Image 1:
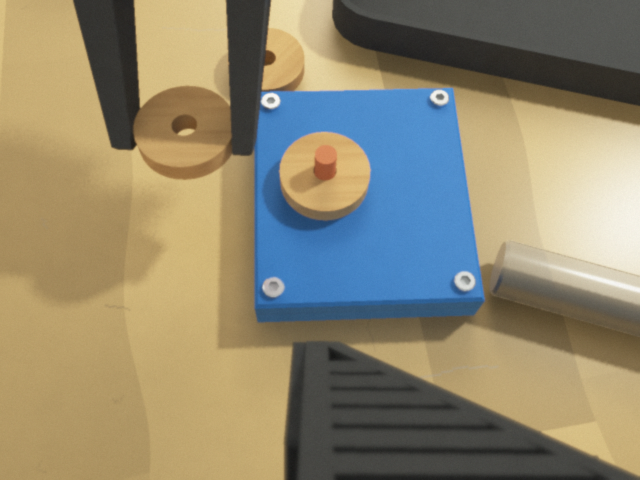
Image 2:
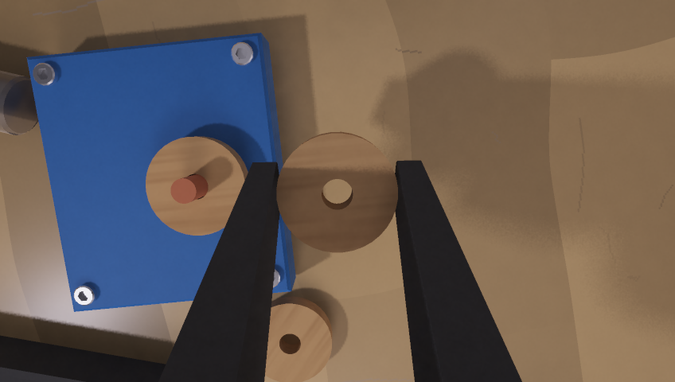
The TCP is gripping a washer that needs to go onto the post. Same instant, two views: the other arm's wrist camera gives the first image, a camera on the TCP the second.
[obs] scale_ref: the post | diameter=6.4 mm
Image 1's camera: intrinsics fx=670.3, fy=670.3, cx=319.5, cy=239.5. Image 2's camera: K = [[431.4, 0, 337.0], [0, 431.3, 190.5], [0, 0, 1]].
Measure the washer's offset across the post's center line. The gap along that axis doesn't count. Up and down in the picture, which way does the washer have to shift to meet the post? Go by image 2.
Down

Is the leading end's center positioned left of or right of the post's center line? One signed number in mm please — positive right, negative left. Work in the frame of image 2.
38

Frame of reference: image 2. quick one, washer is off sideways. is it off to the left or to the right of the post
to the right

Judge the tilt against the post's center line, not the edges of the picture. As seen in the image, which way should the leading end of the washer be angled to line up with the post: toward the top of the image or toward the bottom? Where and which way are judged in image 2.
bottom

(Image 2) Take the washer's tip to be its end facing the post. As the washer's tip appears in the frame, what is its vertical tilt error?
Tip tilted up
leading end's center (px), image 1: (188, 139)
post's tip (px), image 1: (326, 154)
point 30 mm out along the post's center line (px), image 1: (329, 89)
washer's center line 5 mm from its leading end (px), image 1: (185, 128)
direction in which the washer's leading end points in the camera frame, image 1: [-0.02, 0.46, 0.89]
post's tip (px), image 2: (183, 191)
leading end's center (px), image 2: (337, 189)
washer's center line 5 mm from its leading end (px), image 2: (337, 193)
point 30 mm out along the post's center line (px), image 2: (123, 212)
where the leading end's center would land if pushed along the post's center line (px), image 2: (337, 186)
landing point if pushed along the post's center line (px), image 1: (191, 149)
